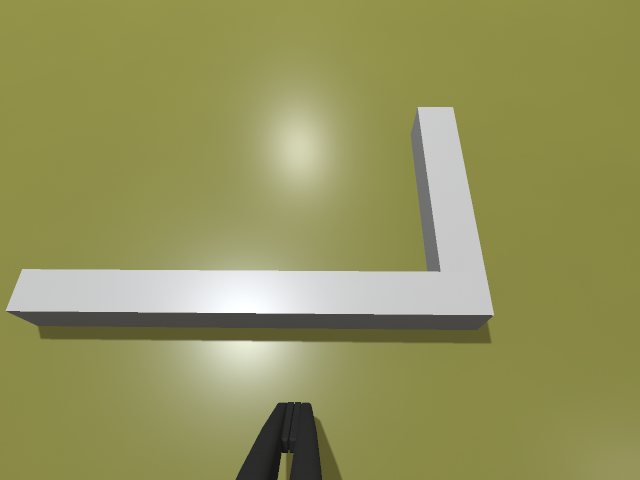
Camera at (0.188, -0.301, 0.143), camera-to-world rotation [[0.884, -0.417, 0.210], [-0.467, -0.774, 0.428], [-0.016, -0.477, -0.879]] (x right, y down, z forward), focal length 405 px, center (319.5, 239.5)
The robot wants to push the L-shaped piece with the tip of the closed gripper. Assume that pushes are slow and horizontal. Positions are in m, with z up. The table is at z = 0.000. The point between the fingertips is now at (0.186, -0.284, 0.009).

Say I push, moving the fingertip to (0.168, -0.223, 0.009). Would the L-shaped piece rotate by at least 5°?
Yes.

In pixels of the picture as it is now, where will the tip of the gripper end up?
(178, 272)
